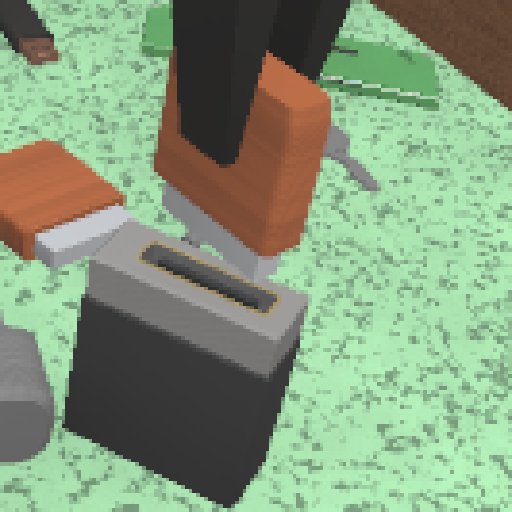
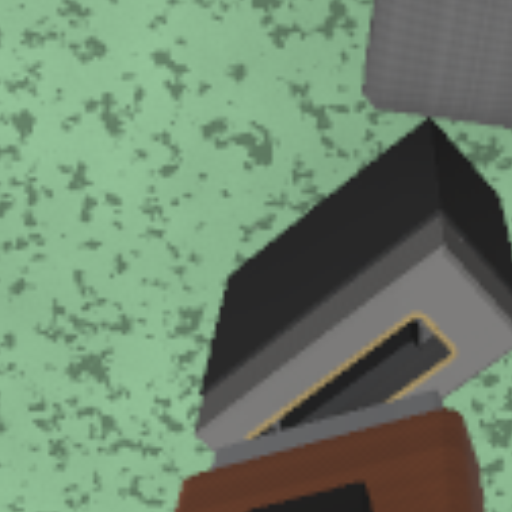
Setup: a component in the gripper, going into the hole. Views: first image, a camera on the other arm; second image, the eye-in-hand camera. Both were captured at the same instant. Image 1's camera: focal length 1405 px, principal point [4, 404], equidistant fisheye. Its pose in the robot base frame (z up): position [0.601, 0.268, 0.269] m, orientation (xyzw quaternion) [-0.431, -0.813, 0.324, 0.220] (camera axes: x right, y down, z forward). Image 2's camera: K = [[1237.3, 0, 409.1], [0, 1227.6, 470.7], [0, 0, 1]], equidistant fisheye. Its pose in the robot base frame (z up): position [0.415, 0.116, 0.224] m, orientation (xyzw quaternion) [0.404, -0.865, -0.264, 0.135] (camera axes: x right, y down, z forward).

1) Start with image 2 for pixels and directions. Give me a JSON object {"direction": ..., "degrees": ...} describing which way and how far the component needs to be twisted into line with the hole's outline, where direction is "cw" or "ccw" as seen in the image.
{"direction": "ccw", "degrees": 22}
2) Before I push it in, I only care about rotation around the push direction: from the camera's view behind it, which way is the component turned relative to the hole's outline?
Clockwise
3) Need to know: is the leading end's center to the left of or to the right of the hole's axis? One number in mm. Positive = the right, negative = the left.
-2.1
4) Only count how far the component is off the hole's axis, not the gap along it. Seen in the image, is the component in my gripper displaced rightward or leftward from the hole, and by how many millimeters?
Leftward, 2.1 mm
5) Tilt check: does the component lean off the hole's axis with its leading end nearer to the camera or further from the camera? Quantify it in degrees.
1 deg further
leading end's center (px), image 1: [217, 238]
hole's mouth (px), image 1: [208, 277]
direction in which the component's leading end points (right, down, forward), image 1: [-0.07, 0.71, 0.70]
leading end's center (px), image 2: [332, 439]
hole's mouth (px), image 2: [348, 397]
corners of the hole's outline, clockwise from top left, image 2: [247, 441], [417, 315], [453, 353], [284, 474]
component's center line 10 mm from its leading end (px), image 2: [329, 478]
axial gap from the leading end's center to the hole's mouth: 13.7 mm
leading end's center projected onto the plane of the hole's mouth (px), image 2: [335, 391]
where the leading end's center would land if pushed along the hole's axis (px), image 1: [207, 283]
